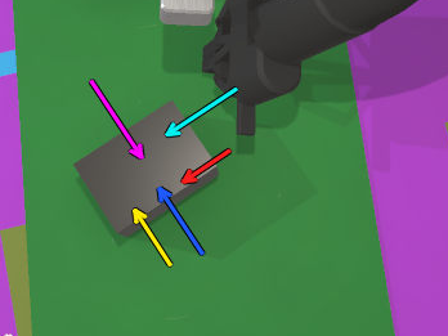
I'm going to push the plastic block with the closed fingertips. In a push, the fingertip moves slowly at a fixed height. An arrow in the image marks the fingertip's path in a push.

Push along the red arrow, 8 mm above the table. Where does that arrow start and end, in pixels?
From [229, 151] to [184, 181]

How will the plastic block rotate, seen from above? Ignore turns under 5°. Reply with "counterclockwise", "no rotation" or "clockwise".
clockwise
